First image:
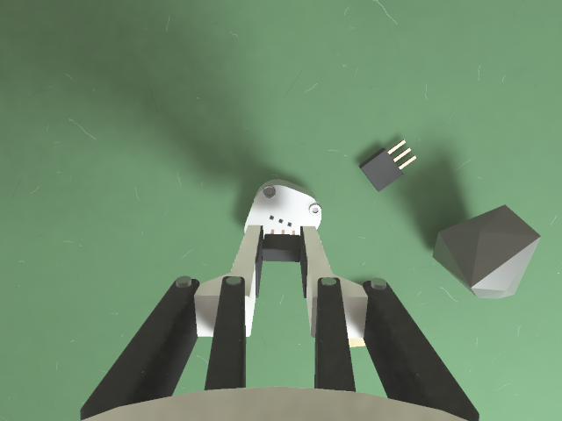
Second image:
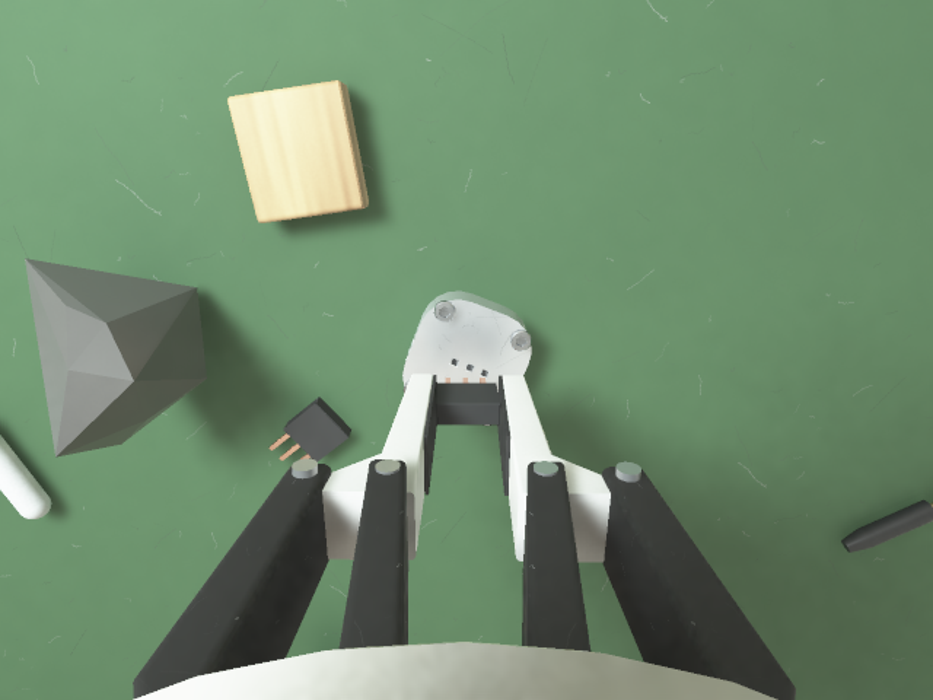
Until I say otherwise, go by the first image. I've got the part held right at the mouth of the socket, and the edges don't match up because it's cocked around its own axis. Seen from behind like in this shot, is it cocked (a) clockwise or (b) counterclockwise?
b
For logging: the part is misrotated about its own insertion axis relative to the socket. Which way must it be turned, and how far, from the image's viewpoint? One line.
clockwise 21 degrees
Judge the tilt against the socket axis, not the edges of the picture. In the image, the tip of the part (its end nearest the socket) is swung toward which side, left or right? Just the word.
right
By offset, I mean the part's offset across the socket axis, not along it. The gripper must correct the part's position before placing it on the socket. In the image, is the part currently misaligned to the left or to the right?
To the right
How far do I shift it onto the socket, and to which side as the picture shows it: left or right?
1.5 mm to the left
